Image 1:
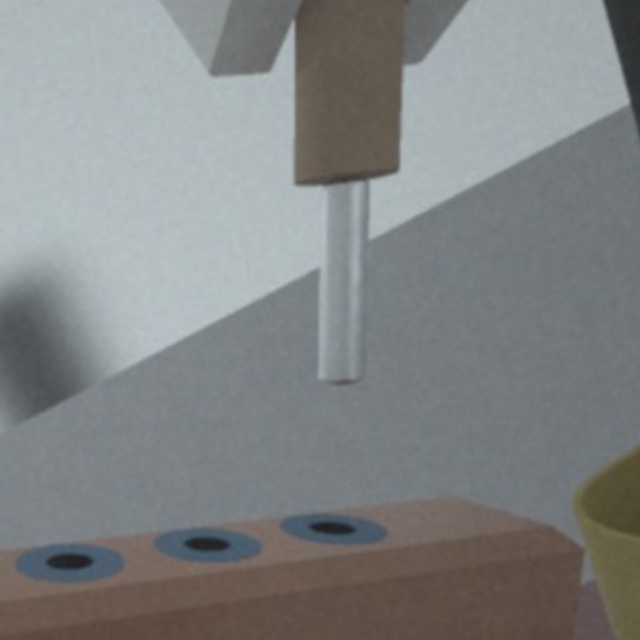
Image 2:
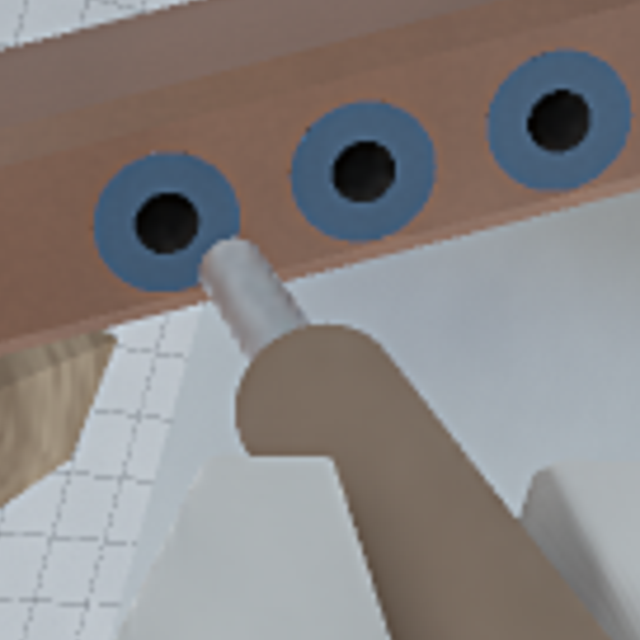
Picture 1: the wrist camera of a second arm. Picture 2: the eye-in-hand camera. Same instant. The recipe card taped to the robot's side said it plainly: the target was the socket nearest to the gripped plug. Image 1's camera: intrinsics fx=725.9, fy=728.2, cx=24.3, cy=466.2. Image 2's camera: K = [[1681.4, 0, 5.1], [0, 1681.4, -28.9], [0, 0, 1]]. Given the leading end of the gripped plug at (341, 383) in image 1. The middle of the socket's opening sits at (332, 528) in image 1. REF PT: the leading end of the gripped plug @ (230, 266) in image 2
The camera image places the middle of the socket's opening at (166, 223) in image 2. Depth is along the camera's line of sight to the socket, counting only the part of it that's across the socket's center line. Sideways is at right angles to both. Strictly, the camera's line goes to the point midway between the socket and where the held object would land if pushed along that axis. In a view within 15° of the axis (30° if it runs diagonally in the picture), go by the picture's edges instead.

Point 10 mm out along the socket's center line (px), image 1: (337, 431)
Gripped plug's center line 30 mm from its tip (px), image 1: (348, 26)
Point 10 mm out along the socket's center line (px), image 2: (193, 280)
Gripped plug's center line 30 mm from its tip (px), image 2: (401, 532)
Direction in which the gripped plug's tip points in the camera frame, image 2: [-0.11, -0.21, 0.97]
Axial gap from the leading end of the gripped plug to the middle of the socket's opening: 15.2 mm
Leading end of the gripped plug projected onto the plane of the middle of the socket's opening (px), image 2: (185, 180)
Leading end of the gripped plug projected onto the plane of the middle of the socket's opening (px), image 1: (333, 538)
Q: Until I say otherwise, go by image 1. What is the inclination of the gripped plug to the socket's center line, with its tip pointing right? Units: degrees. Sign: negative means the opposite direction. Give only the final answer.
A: +2
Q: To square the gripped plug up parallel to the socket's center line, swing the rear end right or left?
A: Right
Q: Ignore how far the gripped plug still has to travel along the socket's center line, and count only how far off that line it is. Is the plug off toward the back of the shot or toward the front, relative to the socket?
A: Toward the front
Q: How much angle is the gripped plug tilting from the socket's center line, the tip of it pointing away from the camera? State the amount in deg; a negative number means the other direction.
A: +2
